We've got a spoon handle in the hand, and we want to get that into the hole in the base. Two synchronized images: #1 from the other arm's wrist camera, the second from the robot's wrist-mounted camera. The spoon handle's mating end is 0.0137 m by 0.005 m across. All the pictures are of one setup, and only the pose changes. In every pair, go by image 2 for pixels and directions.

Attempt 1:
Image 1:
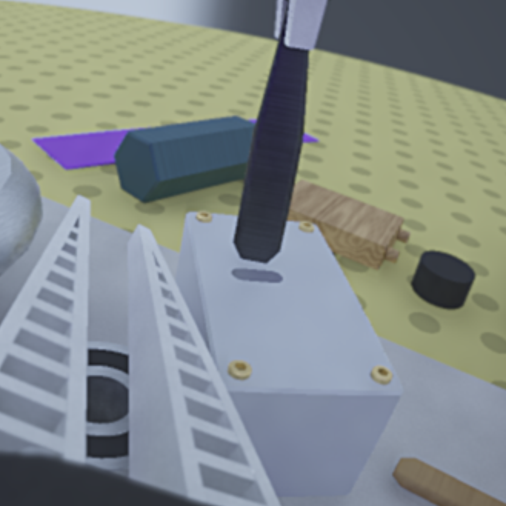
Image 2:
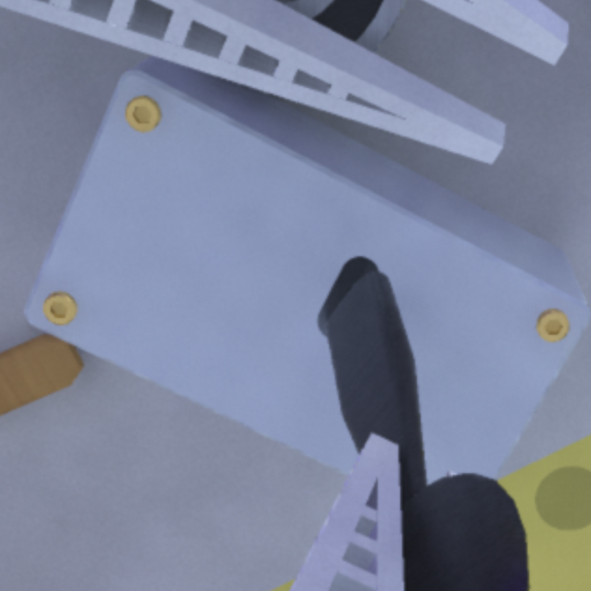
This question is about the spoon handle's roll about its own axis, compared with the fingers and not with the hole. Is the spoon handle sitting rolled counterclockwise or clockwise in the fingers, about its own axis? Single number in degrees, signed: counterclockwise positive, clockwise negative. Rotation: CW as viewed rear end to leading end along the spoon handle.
-12.1
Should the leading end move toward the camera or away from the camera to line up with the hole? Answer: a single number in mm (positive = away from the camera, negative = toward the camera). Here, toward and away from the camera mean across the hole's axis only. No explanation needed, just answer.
1.7
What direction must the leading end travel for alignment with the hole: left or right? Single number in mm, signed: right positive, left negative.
-1.2
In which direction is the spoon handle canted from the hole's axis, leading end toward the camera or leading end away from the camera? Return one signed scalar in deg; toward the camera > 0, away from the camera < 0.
4.3
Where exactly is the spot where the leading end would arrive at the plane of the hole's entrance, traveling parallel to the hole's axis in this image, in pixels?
(356, 290)
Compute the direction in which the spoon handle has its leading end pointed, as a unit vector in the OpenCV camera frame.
[-0.12, -0.49, 0.86]
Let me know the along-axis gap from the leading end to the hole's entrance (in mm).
4.7

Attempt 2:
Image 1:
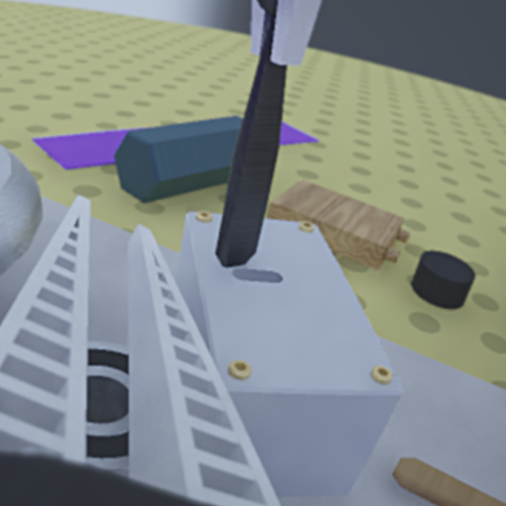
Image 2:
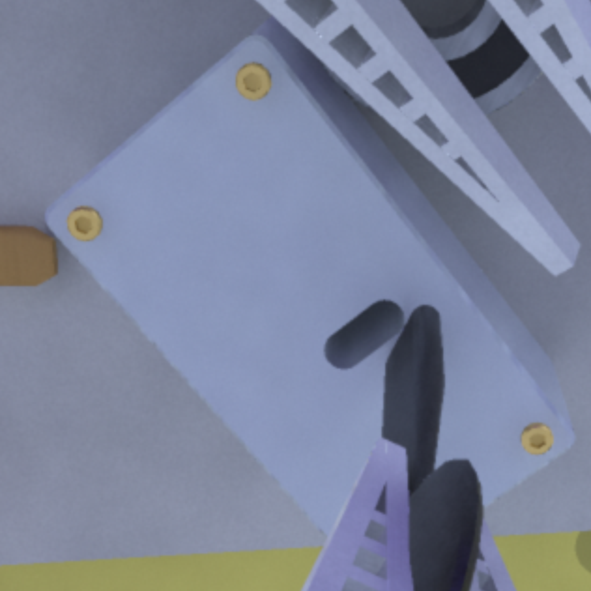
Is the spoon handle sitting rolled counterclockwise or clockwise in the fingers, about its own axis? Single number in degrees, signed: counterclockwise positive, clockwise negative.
0.0
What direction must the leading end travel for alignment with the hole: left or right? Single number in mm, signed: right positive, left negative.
-8.1
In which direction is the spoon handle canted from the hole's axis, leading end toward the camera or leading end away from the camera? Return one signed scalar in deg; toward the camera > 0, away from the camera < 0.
0.0
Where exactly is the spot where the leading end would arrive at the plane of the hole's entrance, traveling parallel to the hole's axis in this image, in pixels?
(412, 335)
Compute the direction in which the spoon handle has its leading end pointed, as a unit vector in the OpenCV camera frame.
[0.00, -0.41, 0.91]
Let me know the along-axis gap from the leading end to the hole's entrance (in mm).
0.1

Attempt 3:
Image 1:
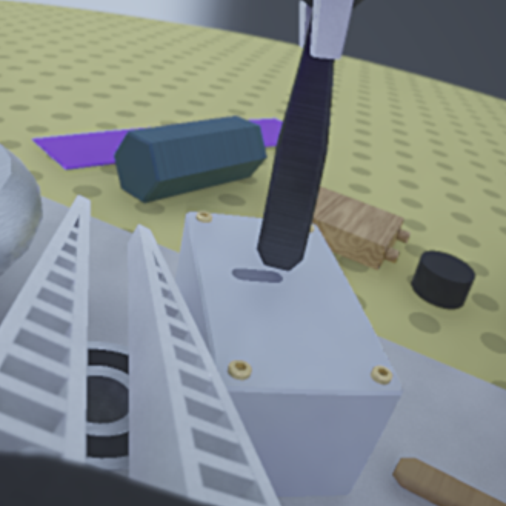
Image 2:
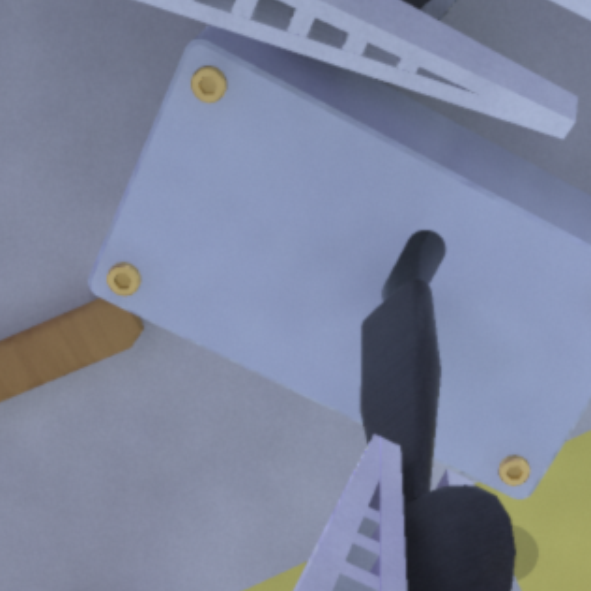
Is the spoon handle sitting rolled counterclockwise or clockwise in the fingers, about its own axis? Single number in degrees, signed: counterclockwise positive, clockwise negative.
-20.5
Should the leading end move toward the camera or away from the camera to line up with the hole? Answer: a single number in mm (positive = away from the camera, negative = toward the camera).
-4.2
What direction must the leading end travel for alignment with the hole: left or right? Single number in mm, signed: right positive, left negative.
2.3
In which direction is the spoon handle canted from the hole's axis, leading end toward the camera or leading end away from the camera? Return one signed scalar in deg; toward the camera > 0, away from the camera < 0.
1.1
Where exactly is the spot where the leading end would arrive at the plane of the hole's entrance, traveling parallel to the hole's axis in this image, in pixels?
(396, 294)
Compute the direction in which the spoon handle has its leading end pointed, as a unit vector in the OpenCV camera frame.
[-0.03, -0.49, 0.87]
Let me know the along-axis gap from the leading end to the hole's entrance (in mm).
3.8

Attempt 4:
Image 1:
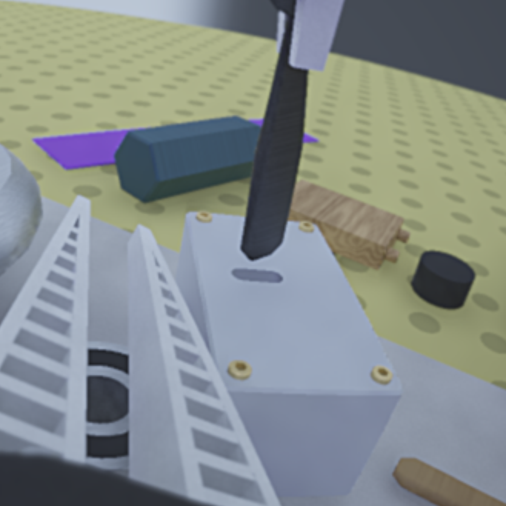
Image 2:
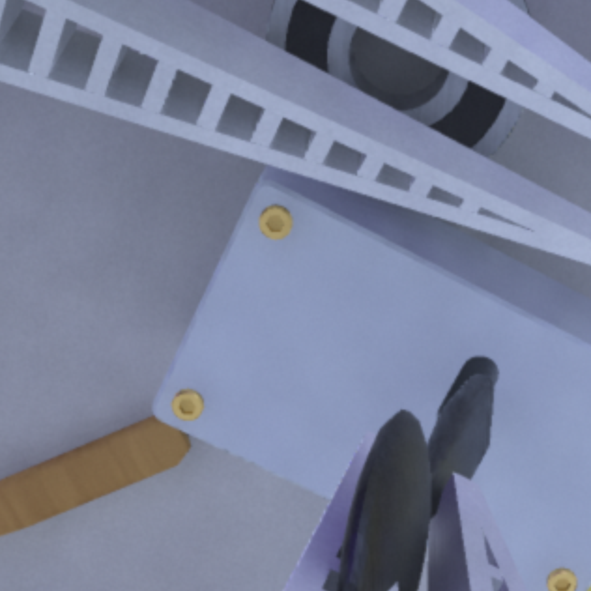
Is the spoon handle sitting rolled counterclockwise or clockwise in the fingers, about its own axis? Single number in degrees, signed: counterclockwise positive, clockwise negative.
24.0
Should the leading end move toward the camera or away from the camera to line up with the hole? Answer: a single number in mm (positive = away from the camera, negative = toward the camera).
-1.1
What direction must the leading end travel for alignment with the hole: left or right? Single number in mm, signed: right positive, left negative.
-1.8
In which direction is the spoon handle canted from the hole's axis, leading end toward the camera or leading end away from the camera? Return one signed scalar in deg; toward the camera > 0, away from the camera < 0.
-12.3
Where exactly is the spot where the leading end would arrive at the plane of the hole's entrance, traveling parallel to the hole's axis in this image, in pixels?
(478, 400)
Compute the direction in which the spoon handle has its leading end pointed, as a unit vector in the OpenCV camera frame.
[0.15, -0.22, 0.96]
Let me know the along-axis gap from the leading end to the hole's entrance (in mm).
5.6

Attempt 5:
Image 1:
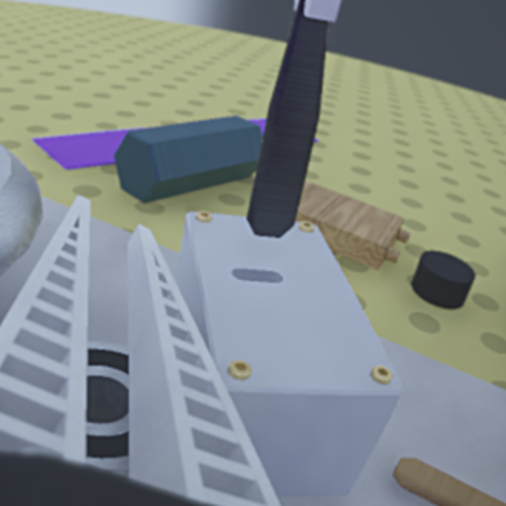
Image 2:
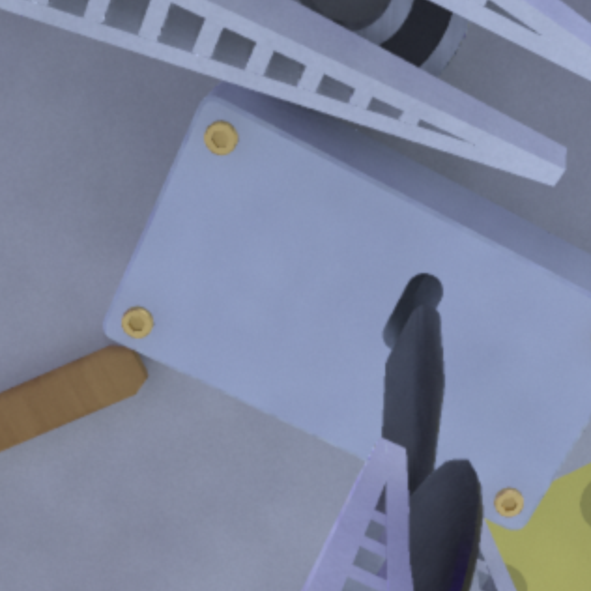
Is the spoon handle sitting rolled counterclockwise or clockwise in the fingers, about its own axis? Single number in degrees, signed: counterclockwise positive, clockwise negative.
0.0
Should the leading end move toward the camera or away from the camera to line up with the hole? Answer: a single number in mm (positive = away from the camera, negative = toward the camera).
0.0
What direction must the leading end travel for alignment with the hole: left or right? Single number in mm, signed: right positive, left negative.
0.0
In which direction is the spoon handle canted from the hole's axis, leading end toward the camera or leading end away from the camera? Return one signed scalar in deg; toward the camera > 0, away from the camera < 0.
0.0
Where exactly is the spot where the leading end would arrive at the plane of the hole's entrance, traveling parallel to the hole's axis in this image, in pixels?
(412, 313)
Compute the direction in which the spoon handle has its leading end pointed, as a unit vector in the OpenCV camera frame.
[0.00, -0.41, 0.91]
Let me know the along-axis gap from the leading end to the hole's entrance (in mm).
13.1
